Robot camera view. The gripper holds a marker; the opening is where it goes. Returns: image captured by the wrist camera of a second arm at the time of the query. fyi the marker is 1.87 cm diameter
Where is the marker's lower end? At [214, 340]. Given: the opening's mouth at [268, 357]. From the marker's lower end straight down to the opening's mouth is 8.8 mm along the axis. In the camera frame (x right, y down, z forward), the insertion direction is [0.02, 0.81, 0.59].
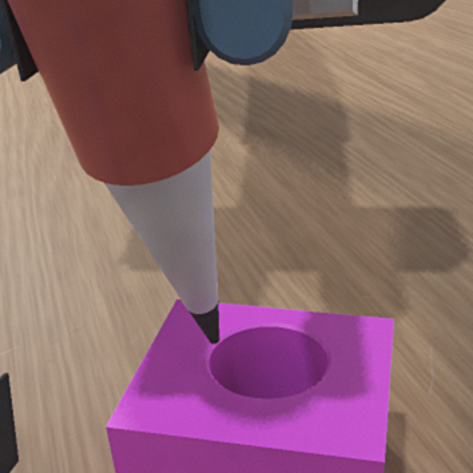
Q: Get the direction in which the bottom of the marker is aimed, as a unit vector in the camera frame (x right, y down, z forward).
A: [0.15, 0.61, 0.78]

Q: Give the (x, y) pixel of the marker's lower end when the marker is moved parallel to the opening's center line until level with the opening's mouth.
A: [217, 378]

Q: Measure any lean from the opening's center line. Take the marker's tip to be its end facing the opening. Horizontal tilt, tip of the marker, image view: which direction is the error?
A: Right

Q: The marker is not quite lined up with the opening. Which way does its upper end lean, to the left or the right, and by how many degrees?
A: To the left, 8°

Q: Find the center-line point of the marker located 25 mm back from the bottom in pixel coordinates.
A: [181, 238]

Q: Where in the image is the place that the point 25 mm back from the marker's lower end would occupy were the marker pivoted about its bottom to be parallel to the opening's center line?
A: [205, 211]

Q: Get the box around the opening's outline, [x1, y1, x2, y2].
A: [209, 324, 328, 396]

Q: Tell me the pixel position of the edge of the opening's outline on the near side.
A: [272, 396]

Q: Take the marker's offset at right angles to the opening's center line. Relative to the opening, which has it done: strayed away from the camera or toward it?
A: toward

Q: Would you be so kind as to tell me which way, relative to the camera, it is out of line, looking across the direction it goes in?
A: Toward the camera

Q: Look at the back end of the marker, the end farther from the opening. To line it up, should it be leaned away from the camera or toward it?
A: Away

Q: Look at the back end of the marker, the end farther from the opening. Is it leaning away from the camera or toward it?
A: Toward it
